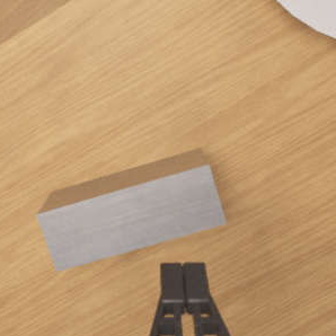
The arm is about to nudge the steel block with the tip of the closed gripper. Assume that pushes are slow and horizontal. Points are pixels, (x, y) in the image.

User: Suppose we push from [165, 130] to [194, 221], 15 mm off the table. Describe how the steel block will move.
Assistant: It slides, and turns clockwise by about 45° (seen from above).
